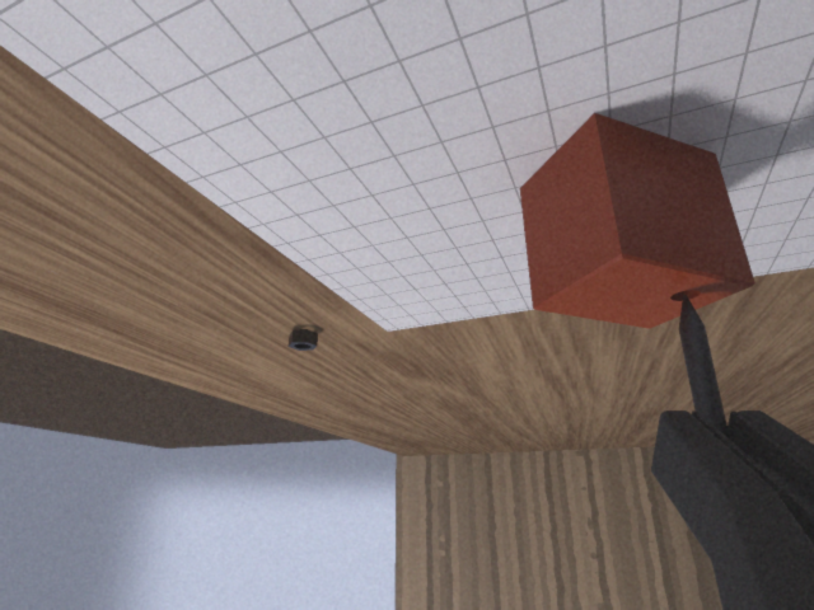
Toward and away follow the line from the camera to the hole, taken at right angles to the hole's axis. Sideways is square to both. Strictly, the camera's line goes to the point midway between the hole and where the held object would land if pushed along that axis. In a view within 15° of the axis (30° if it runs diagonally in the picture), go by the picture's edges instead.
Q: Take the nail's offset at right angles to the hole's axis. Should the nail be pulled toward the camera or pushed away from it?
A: pushed
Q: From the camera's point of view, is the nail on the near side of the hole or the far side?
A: The near side.
